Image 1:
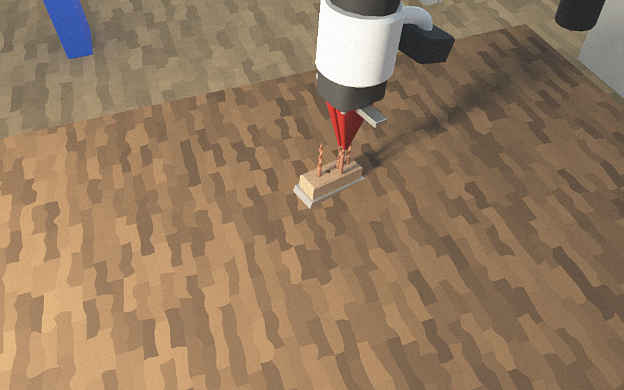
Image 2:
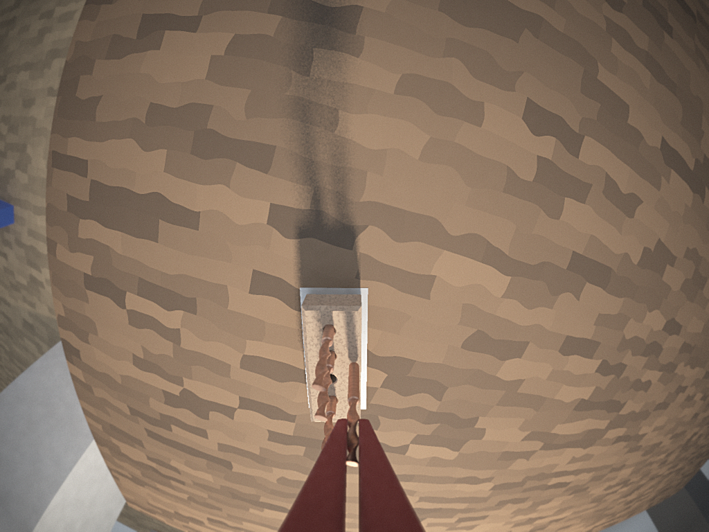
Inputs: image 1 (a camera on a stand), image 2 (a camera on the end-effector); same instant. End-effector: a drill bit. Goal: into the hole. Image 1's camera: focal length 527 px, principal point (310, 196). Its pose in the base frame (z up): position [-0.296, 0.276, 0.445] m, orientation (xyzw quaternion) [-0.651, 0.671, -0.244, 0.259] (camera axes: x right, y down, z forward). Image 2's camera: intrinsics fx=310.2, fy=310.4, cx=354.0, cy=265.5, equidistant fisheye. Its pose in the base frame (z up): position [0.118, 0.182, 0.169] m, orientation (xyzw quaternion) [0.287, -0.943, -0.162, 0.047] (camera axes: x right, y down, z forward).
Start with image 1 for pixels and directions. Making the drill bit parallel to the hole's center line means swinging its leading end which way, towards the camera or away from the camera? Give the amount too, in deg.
Towards, 1°

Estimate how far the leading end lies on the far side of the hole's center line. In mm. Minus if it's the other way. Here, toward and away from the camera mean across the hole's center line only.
-2

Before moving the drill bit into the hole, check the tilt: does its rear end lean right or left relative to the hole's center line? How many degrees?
Left, 1°
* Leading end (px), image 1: (340, 173)
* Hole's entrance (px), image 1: (328, 171)
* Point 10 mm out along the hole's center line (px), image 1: (329, 163)
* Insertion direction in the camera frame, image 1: [-0.05, 0.71, 0.71]
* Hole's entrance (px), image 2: (331, 379)
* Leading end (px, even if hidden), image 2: (354, 365)
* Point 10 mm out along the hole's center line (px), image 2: (329, 392)
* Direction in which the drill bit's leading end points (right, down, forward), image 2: [0.01, -0.25, 0.97]
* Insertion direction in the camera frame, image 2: [0.00, -0.23, 0.97]
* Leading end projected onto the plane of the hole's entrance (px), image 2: (354, 364)
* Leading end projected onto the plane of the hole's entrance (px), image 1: (340, 174)
